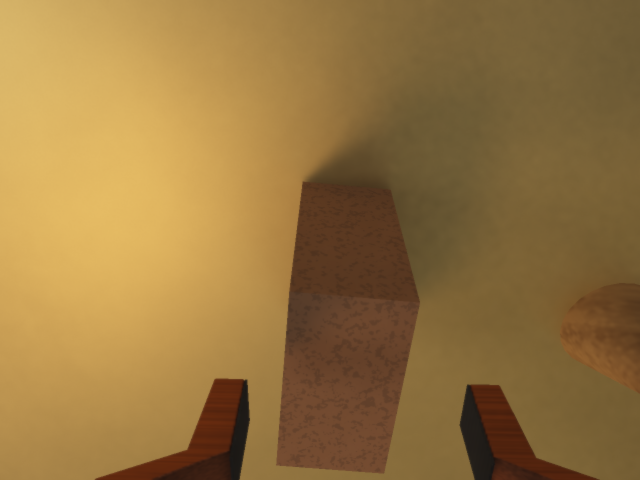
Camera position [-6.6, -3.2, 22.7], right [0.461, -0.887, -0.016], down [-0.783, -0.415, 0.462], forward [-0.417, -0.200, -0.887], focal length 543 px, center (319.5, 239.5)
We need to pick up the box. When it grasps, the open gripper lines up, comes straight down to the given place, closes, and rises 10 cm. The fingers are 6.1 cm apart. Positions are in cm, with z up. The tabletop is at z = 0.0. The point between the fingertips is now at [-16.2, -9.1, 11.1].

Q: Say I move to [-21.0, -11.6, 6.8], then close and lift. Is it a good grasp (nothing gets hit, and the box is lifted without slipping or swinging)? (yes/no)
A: yes

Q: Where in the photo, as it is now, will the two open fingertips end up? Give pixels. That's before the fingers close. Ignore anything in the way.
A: [270, 424] and [422, 427]

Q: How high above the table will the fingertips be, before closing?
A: 6.8 cm

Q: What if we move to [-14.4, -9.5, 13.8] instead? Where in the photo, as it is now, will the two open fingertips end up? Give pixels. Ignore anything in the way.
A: [279, 441] and [546, 447]

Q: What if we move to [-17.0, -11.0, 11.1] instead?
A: [294, 440] and [499, 445]

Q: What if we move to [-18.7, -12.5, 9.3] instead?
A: [314, 446] and [490, 451]

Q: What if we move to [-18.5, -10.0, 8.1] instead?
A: [255, 391] and [426, 395]

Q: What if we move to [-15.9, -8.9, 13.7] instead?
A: [229, 469] and [484, 475]

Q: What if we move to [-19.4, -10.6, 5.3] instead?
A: [267, 362] and [416, 365]

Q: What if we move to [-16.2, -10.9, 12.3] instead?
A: [301, 454] and [526, 459]
